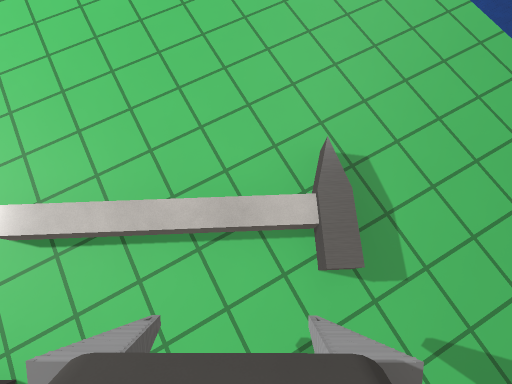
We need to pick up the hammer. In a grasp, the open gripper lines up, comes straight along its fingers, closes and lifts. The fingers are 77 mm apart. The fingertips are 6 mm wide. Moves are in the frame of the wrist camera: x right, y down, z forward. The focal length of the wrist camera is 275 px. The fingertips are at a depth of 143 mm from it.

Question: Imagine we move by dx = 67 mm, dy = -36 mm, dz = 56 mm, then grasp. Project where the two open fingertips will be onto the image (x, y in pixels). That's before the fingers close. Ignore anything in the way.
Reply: (279, 234) and (386, 234)

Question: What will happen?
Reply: It's held firmly, and lifts cleanly.
